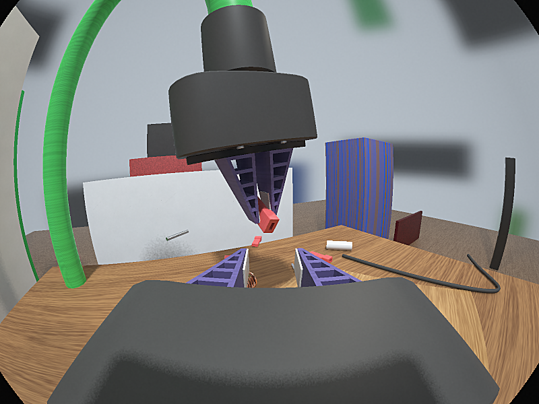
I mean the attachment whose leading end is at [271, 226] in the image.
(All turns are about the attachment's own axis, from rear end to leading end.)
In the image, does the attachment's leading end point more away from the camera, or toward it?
toward

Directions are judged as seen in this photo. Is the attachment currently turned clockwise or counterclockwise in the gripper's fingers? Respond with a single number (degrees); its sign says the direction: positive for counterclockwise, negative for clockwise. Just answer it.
-21

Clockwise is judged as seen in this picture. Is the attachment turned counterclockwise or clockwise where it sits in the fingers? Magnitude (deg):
21° clockwise
